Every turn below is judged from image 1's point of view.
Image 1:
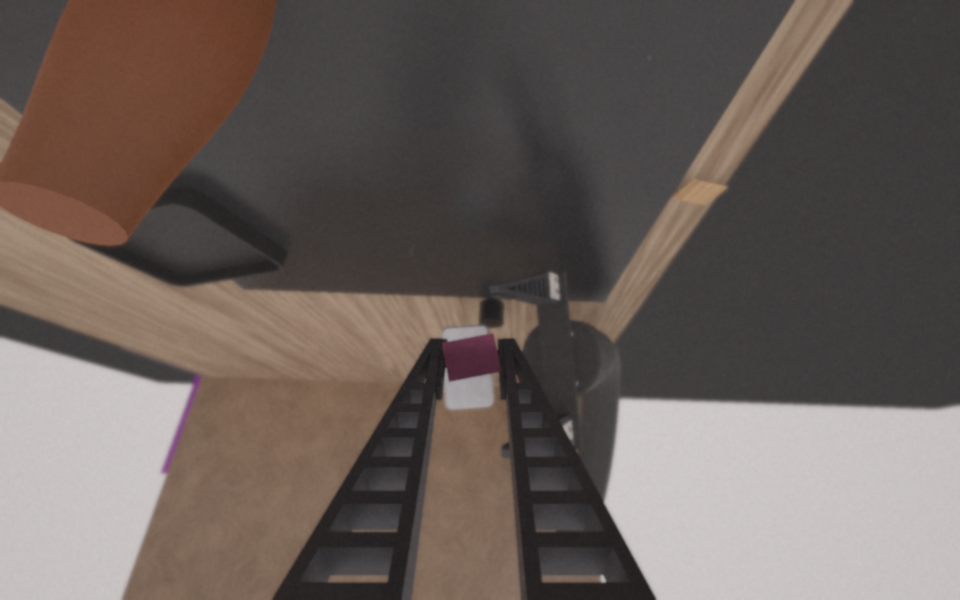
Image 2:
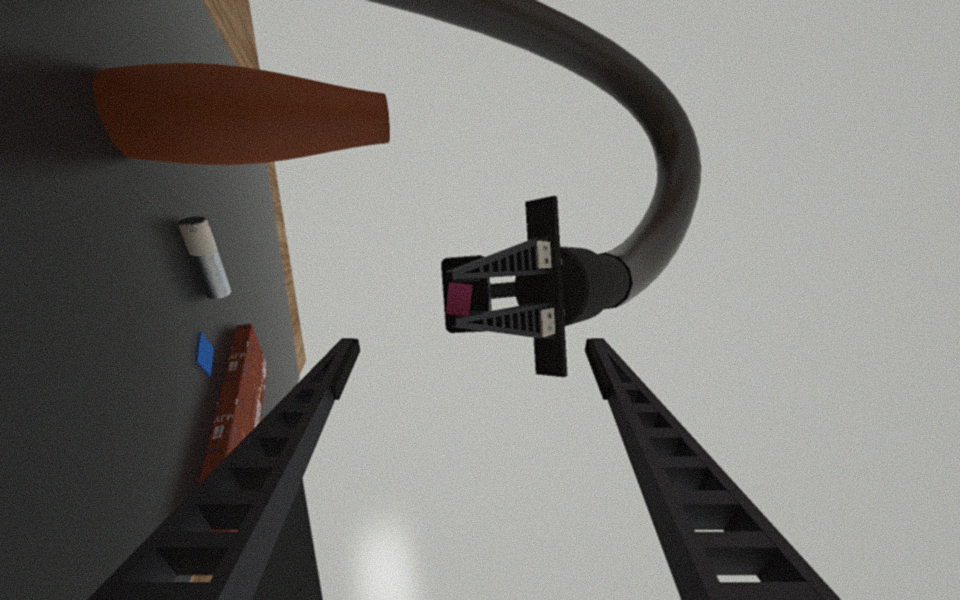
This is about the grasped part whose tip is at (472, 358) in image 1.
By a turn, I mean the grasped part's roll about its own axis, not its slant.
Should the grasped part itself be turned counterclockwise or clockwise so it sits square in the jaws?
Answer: clockwise
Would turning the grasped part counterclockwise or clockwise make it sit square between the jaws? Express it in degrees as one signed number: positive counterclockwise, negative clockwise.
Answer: -10.8
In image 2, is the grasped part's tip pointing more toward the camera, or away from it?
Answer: toward
